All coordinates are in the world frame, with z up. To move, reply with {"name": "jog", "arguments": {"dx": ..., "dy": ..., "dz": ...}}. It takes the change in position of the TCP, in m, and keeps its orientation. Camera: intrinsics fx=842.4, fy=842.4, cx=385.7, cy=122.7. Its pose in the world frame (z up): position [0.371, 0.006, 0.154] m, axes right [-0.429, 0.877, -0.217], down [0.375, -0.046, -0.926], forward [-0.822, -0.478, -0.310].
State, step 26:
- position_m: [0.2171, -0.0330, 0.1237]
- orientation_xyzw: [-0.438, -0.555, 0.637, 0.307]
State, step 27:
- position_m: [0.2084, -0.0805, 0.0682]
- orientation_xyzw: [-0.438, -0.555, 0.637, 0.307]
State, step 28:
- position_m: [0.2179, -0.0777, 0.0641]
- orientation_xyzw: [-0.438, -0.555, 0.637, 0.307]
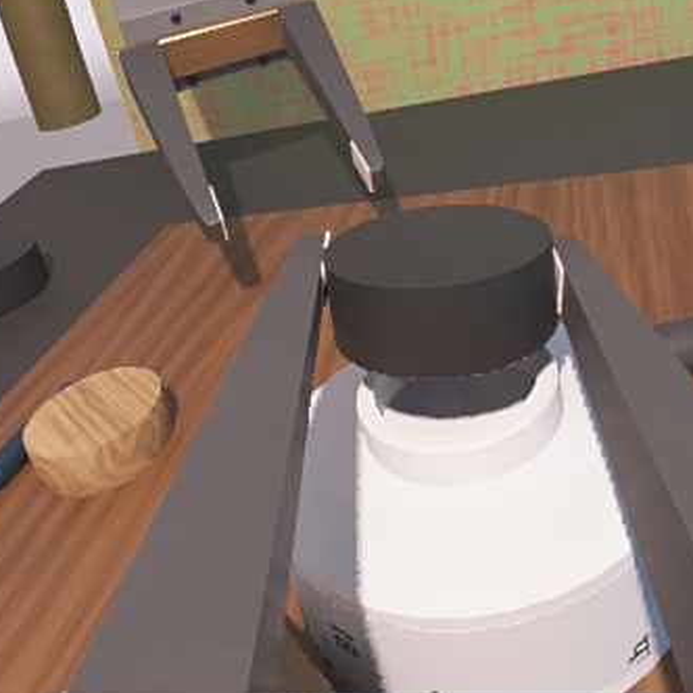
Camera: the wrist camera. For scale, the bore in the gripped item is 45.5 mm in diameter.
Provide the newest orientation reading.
[-0.438, -0.555, 0.637, 0.307]
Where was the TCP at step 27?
[0.2084, -0.0805, 0.0682]
